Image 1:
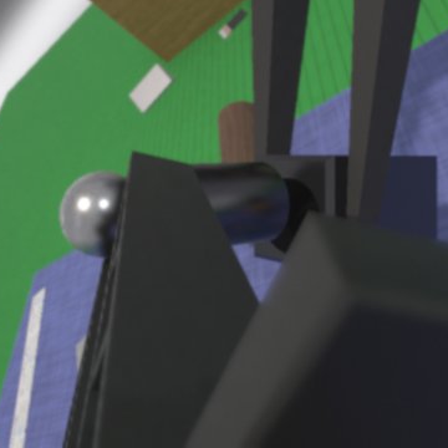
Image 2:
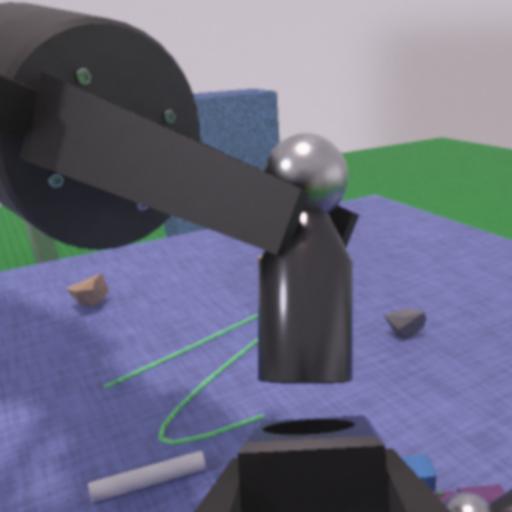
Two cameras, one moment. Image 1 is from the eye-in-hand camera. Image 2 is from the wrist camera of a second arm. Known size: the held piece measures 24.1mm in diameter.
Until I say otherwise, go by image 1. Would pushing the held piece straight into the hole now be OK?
Not yet. Swing the held piece's rear end 4° to the near side, pivoting on its leading end. Shift the held piece 5.3 mm toward the bottom of the picture and 0.9 mm to the far side. Then slide it straight in.
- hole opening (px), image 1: [288, 216]
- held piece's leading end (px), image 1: [261, 201]
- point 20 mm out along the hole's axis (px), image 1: [242, 220]
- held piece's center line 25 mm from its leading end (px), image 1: [193, 206]
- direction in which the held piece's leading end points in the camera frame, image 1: [0.86, -0.01, 0.51]
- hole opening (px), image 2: [308, 426]
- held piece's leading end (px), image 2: [305, 380]
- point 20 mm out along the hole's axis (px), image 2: [304, 350]
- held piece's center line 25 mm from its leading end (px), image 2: [305, 282]
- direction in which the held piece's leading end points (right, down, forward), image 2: [-0.01, 1.00, -0.04]
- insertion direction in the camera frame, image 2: [0.06, 1.00, -0.02]
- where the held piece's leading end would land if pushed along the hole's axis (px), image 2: [307, 429]
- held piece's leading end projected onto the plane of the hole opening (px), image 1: [289, 199]
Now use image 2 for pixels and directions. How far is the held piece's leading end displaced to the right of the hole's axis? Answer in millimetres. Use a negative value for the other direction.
-0.3
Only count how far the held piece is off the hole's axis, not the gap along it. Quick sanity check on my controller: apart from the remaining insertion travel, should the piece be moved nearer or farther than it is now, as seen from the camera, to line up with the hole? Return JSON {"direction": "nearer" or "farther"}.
{"direction": "farther"}
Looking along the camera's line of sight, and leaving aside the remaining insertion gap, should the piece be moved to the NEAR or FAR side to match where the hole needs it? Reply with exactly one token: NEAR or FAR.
FAR
